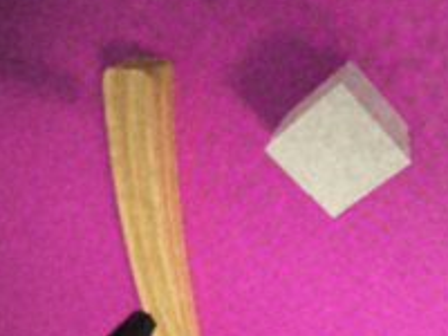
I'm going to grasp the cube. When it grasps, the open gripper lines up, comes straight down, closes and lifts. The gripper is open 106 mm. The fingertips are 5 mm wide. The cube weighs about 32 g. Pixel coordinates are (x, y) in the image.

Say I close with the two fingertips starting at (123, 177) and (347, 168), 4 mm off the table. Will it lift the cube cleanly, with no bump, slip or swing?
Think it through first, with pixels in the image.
Way in: a finger hits the cube at (340, 202).
Answer: No
